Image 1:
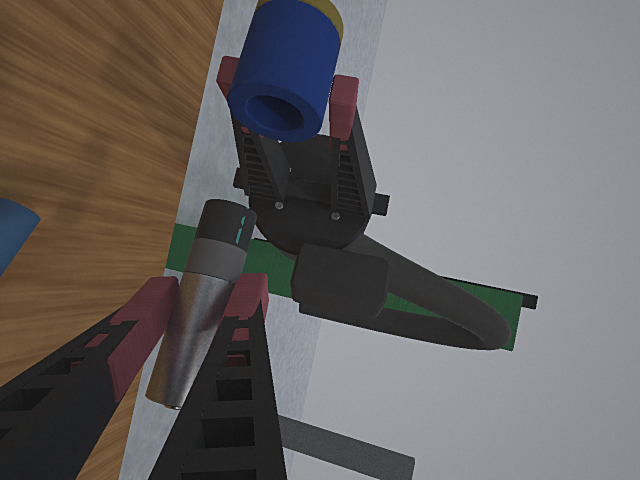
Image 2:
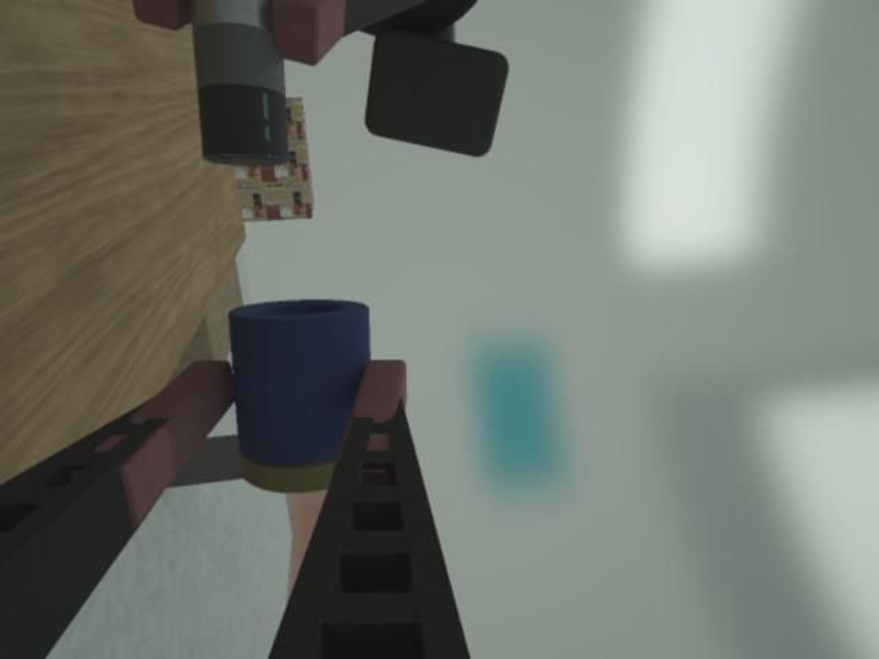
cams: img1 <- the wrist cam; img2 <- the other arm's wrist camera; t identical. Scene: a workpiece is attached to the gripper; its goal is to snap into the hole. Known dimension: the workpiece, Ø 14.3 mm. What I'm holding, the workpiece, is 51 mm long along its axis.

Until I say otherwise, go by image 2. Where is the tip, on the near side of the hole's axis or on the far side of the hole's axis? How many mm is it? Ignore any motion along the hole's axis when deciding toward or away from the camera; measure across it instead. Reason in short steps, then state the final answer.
Image 2: tip at (247, 162), hole at (300, 308)
Image 1: tip at (231, 209), hole at (274, 115)
Let g be the gap along the axis, d the offset away from image 2's camera, and s the offset to the right in image 2
s ≈ -7.9 mm
In image 2 it looks 25.8 mm out along the axis: 0.99 g + 0.14 d + 0.01 s = 25.8
In image 1 it looks 27.0 mm out along the axis: 0.85 g - 0.45 d - 0.28 s = 27.0
Solving: g = 26.8 mm, d = -4.5 mm
Answer: near side, 4.5 mm
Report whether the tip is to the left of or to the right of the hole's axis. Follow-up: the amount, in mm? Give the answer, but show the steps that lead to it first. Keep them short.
Tip at (247, 162), hole at (300, 308)
Gap along the axis ≈ 26.8 mm
Pushed straight in, it lands at (257, 313)
Its miss has a component of 43.5 px left
Scale that way ≈ 5.48 px/mm
Offset = 43.5 / 5.48 = 7.9 mm
Answer: left, 7.9 mm
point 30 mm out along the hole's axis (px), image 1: (246, 216)
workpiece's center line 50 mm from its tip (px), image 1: (175, 401)
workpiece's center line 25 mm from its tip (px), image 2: (236, 5)
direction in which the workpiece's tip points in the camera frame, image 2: [0.00, 0.98, 0.19]
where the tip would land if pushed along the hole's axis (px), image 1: (256, 125)
